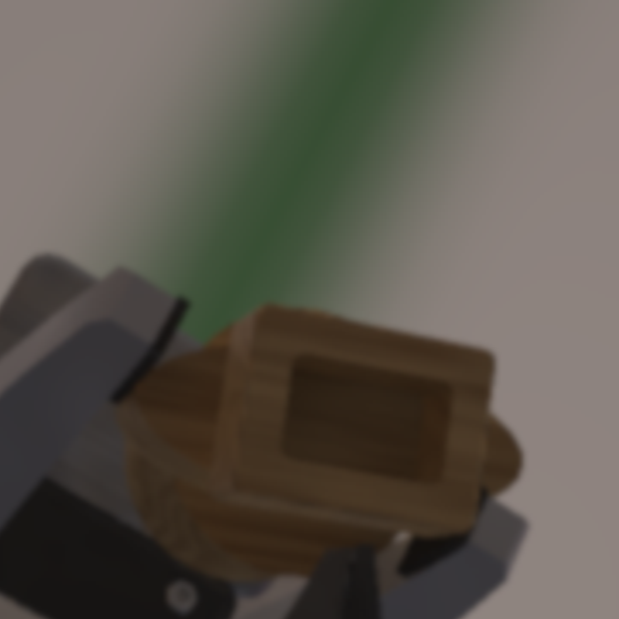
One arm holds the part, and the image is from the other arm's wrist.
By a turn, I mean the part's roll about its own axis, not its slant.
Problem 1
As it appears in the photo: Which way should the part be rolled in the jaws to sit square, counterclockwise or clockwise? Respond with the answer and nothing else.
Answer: clockwise
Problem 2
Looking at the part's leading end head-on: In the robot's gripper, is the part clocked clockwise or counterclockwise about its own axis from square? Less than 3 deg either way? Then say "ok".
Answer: counterclockwise
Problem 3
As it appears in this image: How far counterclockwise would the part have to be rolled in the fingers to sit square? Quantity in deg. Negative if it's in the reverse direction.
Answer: -21.2
